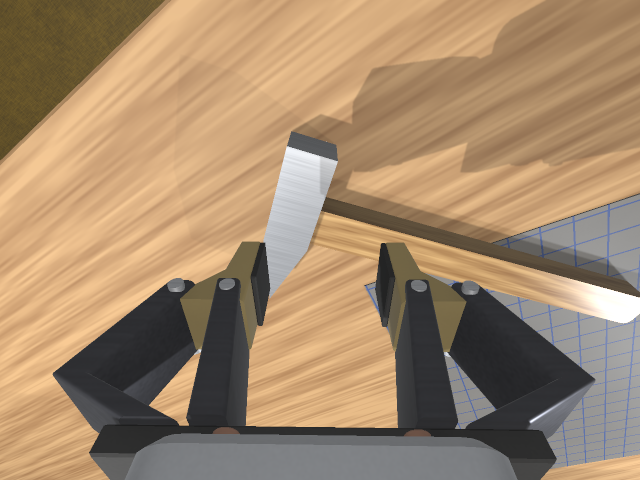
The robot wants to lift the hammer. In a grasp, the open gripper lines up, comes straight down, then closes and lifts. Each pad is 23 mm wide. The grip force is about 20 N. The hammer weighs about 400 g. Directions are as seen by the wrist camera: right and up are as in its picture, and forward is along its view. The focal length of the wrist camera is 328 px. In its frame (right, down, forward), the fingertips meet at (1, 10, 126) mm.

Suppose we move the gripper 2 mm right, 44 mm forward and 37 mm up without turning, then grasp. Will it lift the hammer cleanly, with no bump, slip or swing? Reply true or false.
false

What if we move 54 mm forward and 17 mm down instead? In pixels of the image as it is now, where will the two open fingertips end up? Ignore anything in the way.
(283, 289) and (360, 289)

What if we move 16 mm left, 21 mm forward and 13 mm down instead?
(241, 290) and (334, 291)

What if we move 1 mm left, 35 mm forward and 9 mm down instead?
(276, 278) and (362, 279)

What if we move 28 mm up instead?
(268, 193) and (377, 194)
